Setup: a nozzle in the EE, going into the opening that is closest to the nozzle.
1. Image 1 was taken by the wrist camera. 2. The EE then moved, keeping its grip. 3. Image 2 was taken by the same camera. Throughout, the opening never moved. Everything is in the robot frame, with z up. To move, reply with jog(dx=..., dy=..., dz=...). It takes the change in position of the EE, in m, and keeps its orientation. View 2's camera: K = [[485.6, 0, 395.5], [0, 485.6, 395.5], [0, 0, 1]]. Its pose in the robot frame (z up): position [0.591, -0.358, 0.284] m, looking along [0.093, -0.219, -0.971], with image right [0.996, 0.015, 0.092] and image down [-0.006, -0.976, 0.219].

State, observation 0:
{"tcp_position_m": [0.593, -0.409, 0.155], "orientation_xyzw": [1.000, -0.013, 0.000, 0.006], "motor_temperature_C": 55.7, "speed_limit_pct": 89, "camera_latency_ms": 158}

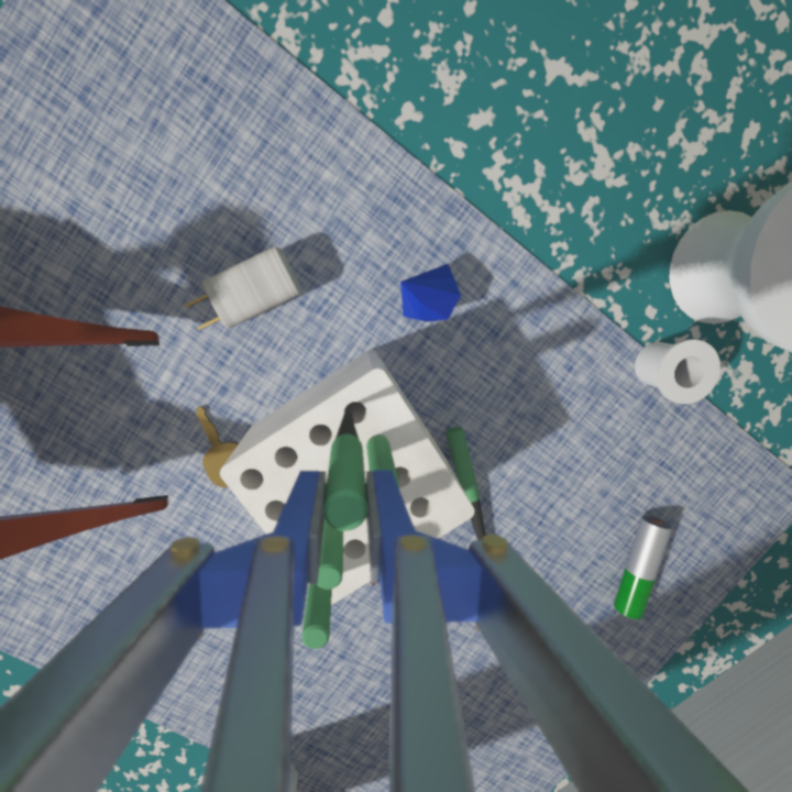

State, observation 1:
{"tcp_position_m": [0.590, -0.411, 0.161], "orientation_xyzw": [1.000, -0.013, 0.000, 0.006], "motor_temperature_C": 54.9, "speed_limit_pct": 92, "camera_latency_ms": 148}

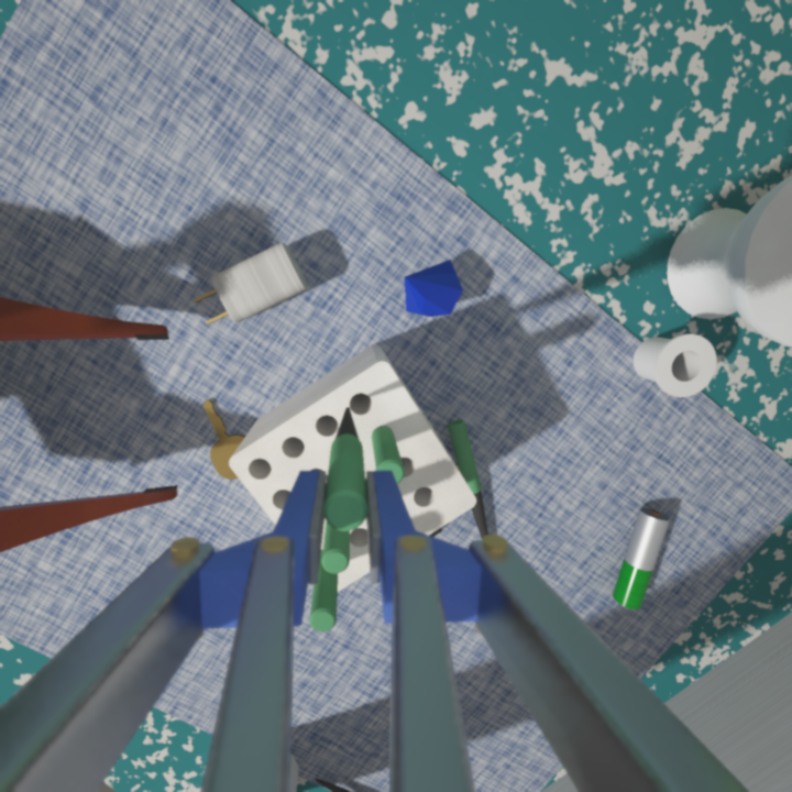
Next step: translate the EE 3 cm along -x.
jog(dx=-0.030, dy=0.000, dz=0.000)

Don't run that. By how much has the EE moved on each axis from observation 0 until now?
[-0.003, -0.002, 0.006]
